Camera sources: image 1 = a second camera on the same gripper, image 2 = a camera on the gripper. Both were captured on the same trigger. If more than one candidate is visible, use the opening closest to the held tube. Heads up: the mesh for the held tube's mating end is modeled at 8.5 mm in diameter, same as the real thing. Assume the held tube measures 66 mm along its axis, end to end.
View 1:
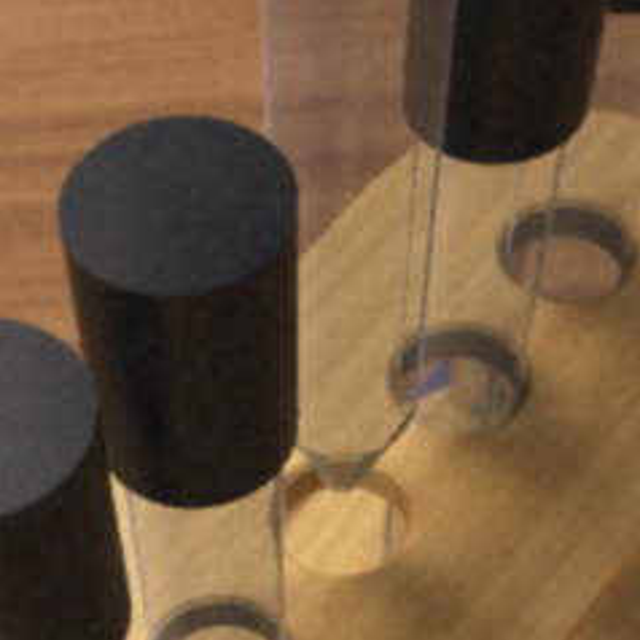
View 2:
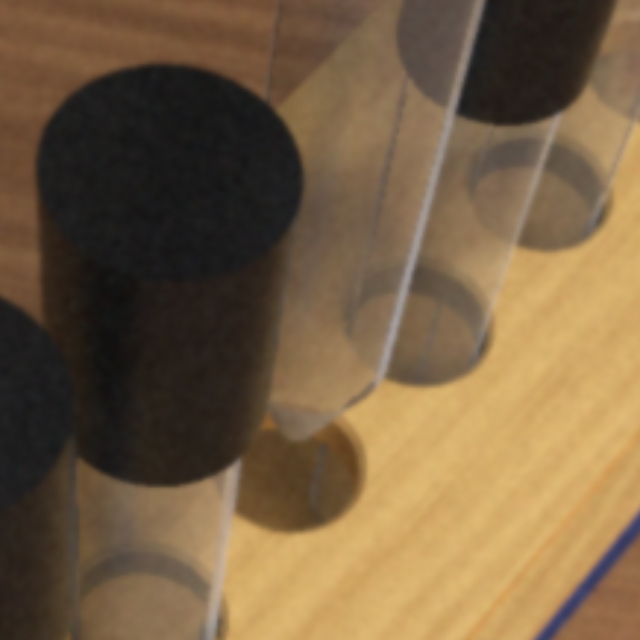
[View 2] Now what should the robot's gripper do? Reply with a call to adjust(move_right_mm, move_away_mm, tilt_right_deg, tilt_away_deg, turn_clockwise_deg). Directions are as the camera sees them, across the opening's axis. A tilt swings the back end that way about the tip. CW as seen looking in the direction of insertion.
adjust(-0.2, -0.2, 0, 0, 0)
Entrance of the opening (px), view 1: (343, 513)
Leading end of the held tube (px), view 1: (341, 479)
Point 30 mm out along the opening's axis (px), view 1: (357, 137)
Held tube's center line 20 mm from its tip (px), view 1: (350, 238)
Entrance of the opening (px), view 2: (286, 462)
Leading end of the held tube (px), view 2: (296, 425)
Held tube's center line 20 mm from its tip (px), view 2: (342, 188)
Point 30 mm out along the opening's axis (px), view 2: (357, 93)
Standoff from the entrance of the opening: 3.8 mm
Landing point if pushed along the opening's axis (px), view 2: (289, 460)
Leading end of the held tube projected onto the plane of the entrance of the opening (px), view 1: (340, 515)
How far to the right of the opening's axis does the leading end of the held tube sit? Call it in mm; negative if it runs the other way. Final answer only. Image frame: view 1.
-0.2
